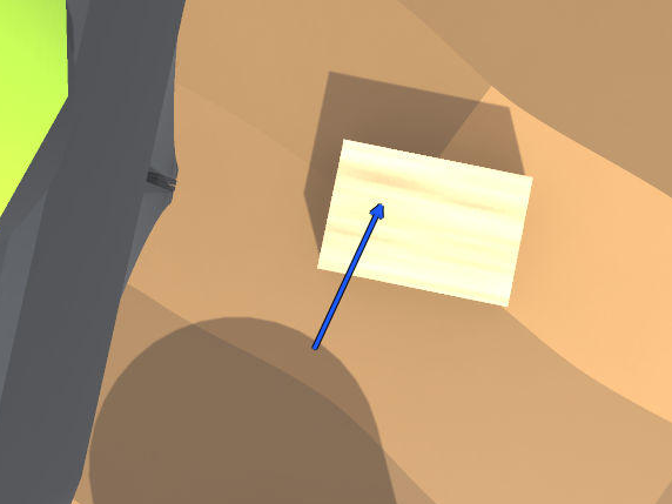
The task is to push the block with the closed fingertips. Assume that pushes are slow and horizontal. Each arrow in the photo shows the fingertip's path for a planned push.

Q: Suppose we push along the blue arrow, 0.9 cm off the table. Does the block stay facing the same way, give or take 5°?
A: No
